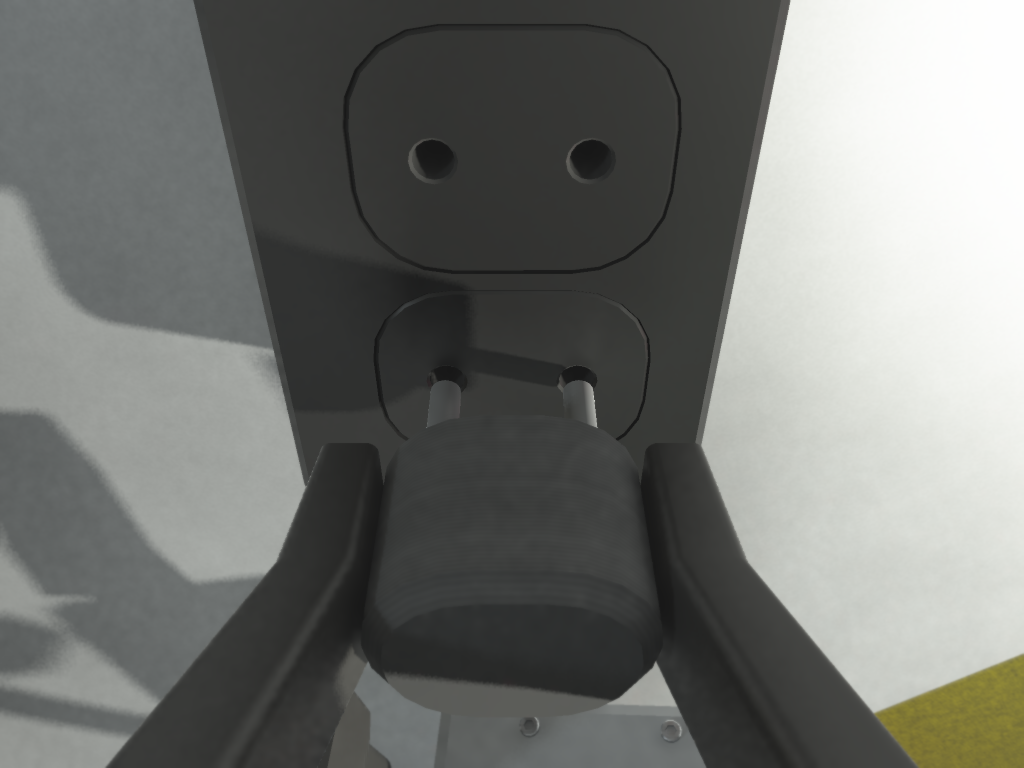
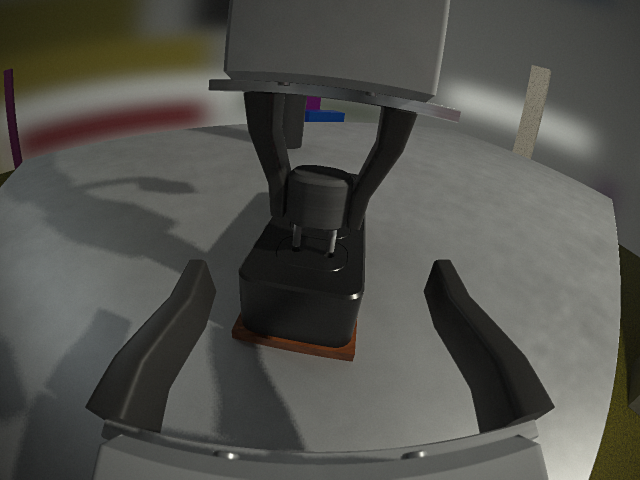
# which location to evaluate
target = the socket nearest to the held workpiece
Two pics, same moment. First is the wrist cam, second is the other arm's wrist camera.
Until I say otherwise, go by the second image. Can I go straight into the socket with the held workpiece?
Yes. It's lined up and straight, so slide it straight in.
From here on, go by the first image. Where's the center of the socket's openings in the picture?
(512,381)
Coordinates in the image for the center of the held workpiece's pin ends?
(512,389)
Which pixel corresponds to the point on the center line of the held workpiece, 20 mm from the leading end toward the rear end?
(512,492)
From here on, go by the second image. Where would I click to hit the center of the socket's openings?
(312,252)
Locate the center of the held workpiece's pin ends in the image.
(312,248)
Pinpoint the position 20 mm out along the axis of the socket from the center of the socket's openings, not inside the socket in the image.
(316,220)
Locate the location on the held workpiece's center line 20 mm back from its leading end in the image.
(316,216)
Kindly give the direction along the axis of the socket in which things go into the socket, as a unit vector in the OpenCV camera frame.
[-0.11, 0.86, 0.51]
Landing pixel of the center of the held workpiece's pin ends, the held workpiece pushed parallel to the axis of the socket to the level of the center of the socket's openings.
(312,251)
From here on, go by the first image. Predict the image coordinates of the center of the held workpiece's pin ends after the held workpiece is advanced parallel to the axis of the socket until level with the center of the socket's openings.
(511,379)
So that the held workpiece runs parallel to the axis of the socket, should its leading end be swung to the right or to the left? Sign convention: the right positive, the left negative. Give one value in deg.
0.0
